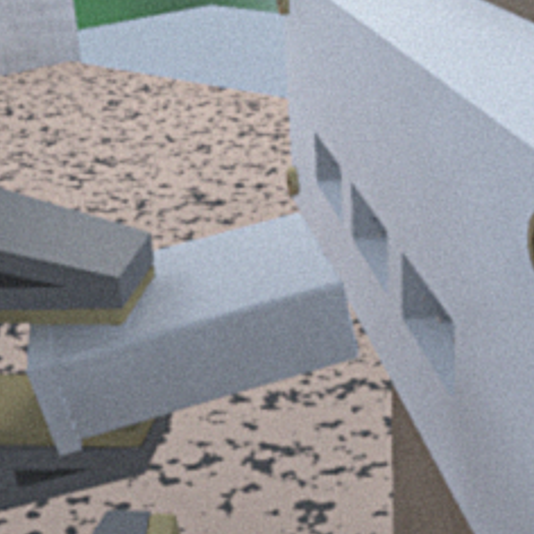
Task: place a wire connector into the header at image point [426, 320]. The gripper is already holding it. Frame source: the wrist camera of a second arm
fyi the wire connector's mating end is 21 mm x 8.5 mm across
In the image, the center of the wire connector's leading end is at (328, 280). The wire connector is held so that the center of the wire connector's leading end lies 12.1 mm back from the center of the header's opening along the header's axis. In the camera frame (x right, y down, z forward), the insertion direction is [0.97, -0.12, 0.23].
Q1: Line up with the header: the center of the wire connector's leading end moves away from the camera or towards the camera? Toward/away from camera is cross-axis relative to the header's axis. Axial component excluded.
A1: away
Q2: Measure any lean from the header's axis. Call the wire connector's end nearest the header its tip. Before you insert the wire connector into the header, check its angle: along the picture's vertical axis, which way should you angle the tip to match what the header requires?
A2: Down
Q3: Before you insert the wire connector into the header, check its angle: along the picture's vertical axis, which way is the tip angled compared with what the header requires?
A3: Up
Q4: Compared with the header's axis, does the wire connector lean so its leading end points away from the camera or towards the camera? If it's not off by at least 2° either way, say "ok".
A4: towards
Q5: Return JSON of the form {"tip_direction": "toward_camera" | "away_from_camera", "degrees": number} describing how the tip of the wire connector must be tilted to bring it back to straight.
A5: {"tip_direction": "away_from_camera", "degrees": 3}
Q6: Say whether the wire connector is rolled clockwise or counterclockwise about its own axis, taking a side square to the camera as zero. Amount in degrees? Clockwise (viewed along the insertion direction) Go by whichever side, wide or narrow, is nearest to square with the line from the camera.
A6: 25° clockwise
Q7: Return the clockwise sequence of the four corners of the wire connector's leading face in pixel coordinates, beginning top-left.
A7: (299, 209), (343, 281), (361, 360), (315, 279)
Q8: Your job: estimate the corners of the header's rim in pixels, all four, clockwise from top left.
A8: (401, 249), (455, 323), (453, 401), (401, 318)
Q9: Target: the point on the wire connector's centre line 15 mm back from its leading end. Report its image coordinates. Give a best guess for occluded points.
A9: (185, 320)
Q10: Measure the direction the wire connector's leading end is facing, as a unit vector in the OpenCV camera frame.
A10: [0.95, -0.28, 0.17]
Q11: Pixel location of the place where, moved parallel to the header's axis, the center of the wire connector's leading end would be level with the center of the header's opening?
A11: (441, 268)
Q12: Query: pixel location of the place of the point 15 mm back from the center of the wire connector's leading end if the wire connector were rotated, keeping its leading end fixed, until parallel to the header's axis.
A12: (180, 296)
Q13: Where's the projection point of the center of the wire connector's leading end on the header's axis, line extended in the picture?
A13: (321, 333)
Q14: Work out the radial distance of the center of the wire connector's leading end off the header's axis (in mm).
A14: 10.3
